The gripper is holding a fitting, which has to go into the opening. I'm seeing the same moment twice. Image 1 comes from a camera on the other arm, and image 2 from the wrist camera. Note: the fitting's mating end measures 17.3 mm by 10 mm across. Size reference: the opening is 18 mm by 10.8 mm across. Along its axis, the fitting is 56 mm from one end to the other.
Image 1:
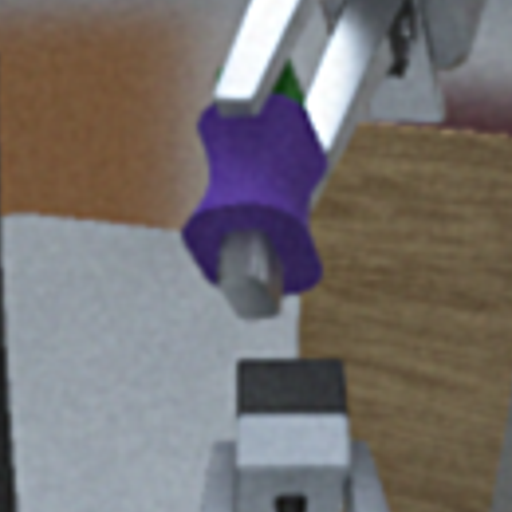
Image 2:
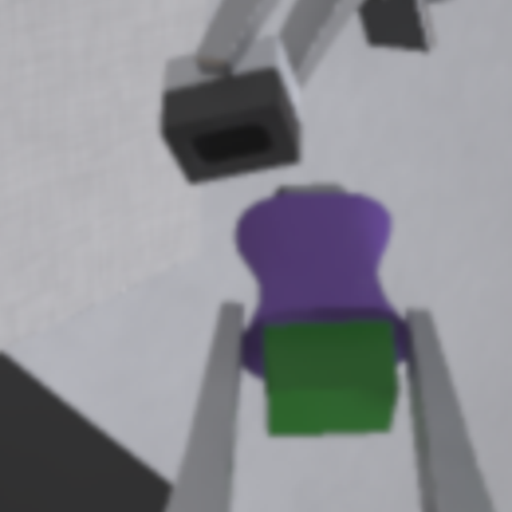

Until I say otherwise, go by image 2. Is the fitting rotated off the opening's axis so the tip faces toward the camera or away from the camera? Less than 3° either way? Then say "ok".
away

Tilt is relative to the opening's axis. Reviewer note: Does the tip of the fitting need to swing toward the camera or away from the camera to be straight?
The tip needs to swing 6° toward the camera.

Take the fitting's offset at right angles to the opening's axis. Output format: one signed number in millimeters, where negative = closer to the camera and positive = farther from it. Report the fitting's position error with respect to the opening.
3.3

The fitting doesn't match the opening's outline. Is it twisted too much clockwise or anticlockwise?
clockwise

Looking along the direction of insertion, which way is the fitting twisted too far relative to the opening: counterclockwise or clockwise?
clockwise

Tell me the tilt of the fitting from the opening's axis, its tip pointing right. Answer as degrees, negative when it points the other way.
-3

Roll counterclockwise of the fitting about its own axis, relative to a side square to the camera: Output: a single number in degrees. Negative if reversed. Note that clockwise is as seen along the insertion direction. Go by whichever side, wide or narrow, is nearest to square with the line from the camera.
-7
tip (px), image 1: (249, 299)
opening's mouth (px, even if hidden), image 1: (287, 395)
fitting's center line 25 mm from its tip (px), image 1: (258, 201)
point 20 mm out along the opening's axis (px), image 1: (285, 317)
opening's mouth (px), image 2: (231, 146)
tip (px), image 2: (309, 199)
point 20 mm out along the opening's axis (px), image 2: (229, 215)
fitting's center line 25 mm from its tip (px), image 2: (318, 285)
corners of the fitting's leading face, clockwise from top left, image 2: (273, 184), (347, 183), (344, 212), (272, 214)
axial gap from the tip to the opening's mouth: 13.1 mm
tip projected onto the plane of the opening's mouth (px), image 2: (307, 155)
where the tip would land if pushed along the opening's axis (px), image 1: (249, 353)

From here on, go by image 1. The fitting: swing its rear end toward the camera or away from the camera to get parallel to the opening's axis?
away

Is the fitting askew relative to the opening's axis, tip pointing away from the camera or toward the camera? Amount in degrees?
away, 4°
